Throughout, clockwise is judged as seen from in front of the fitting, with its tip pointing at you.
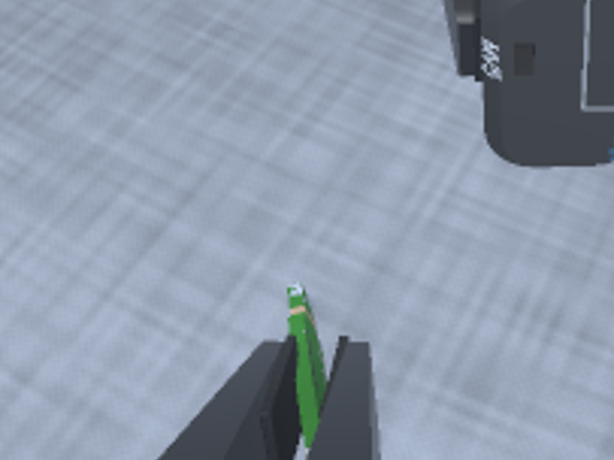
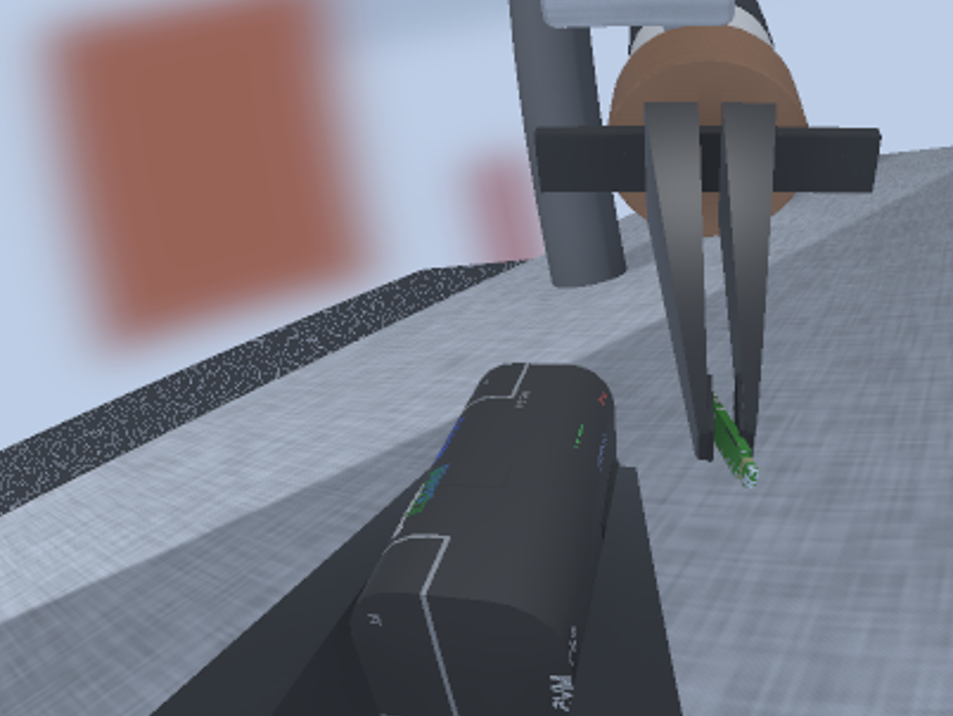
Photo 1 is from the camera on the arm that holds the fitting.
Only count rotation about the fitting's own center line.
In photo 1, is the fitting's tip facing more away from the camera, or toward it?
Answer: Away
